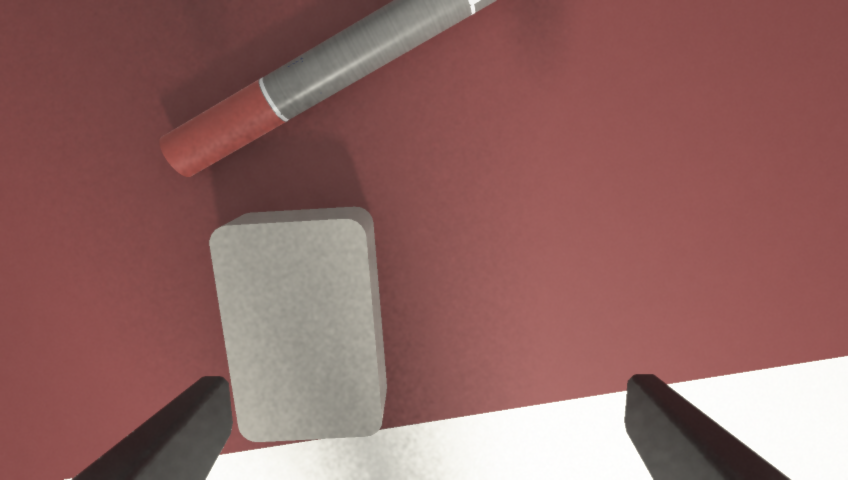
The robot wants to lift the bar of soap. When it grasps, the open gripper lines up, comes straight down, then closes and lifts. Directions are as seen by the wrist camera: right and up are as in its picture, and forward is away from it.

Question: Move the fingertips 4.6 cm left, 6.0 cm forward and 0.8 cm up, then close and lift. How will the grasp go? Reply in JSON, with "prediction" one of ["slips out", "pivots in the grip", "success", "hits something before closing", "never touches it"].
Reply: {"prediction": "success"}

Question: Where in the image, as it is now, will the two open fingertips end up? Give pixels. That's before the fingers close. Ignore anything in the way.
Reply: (163, 327) and (430, 326)

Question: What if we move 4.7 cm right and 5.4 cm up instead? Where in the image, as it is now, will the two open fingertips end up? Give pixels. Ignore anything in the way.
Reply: (423, 180) and (819, 177)

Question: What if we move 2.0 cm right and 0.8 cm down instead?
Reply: (313, 435) and (708, 434)
